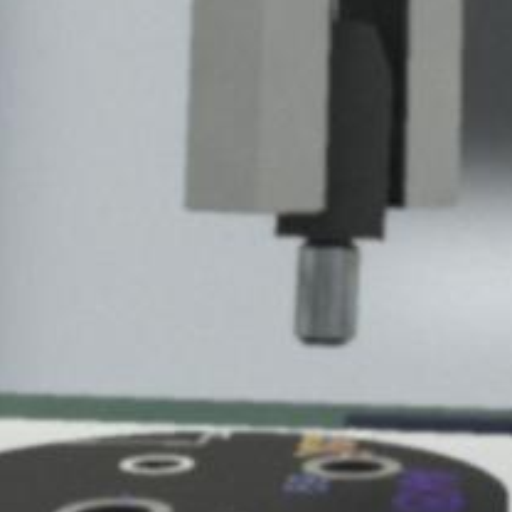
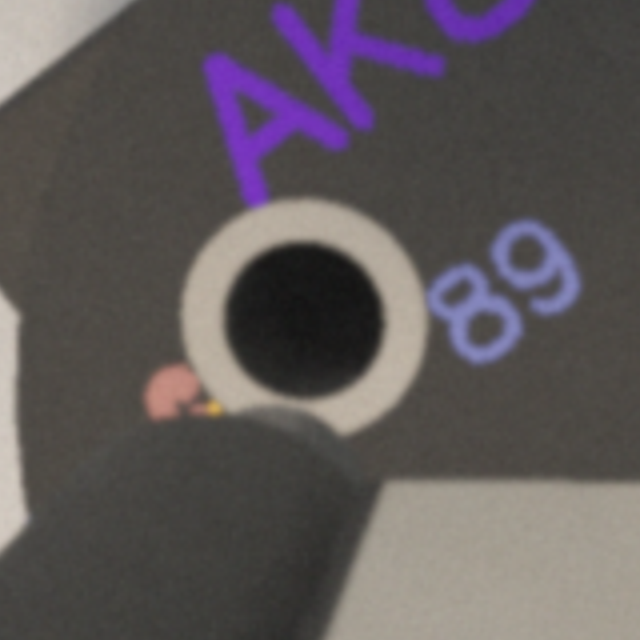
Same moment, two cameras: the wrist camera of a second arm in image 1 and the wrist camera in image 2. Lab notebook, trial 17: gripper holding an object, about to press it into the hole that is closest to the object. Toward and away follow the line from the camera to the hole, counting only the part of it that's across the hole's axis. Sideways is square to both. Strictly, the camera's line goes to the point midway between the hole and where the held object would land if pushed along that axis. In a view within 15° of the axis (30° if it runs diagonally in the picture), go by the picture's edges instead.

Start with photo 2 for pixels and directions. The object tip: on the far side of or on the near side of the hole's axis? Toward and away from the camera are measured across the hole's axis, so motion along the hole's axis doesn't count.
Far side

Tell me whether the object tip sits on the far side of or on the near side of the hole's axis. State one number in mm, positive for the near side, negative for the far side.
-3.4

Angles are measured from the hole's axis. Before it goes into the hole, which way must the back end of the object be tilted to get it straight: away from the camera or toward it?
The back end must be tilted 2.9° toward the camera.

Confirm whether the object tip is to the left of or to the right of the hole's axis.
Right

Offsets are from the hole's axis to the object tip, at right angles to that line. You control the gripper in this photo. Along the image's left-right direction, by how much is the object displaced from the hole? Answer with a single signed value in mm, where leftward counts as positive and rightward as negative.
-3.1 mm

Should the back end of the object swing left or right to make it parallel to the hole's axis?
Right

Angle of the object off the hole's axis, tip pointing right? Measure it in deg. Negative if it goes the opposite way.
+2.2
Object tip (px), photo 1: (324, 344)
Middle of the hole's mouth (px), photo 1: (351, 466)
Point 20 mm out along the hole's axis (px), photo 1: (355, 312)
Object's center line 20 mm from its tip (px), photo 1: (332, 194)
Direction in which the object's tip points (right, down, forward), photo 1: [-0.03, 0.98, -0.17]
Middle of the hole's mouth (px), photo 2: (304, 320)
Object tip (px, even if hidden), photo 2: (281, 482)
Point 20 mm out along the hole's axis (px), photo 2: (243, 415)
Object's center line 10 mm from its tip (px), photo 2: (235, 551)
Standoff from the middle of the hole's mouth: 15.4 mm
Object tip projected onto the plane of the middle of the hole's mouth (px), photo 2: (324, 402)
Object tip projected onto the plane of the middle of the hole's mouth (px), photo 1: (321, 463)

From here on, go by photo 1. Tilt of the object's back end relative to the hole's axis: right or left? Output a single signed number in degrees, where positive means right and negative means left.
+1.2

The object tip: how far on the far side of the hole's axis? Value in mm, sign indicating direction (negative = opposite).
+2.2

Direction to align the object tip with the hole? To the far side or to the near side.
Near side
